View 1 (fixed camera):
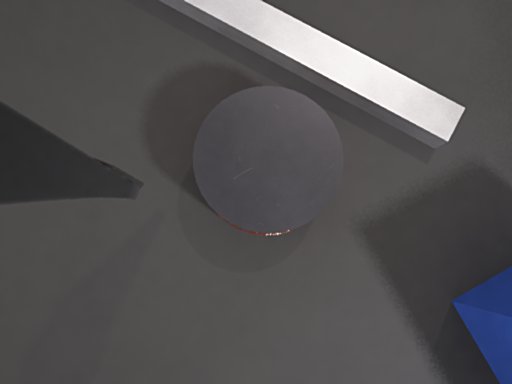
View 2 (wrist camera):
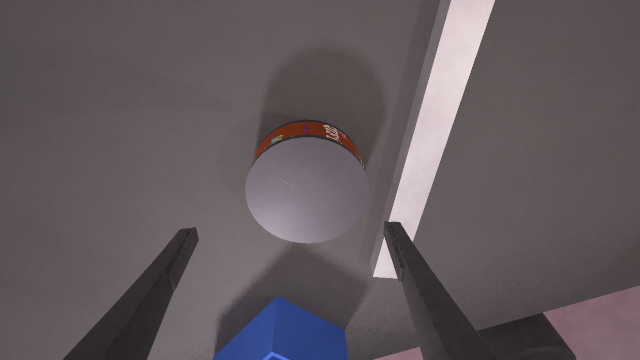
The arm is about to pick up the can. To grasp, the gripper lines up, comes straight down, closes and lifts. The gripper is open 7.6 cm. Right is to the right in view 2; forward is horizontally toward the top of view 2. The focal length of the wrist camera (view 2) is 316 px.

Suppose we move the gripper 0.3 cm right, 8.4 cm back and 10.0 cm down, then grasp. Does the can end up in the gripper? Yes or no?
No

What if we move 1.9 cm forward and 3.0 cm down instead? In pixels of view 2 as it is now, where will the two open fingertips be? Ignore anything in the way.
(209, 158) and (374, 154)

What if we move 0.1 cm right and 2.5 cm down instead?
(215, 200) and (374, 195)

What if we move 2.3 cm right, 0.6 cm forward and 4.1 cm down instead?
(265, 173) and (413, 169)

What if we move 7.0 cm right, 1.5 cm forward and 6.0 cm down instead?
(353, 141) and (488, 138)

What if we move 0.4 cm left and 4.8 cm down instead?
(216, 177) and (357, 173)

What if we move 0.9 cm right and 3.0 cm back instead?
(229, 285) and (395, 279)

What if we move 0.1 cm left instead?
(194, 233) and (380, 227)
